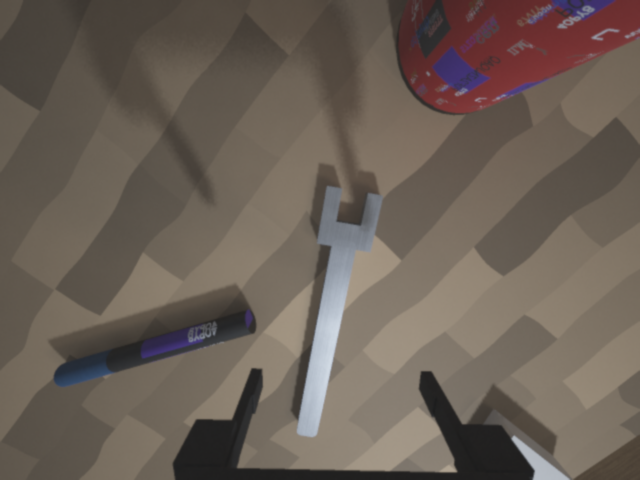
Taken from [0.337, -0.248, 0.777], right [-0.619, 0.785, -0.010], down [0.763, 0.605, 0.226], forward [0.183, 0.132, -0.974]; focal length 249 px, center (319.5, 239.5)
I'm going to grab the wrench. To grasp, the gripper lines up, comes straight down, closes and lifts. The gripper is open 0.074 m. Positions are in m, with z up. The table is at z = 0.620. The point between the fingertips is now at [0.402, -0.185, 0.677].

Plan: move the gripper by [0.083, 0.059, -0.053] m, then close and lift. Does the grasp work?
No.

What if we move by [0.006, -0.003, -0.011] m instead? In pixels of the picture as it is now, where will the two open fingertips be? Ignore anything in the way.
[257, 365] and [399, 368]

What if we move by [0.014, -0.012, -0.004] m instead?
[229, 376] and [379, 379]
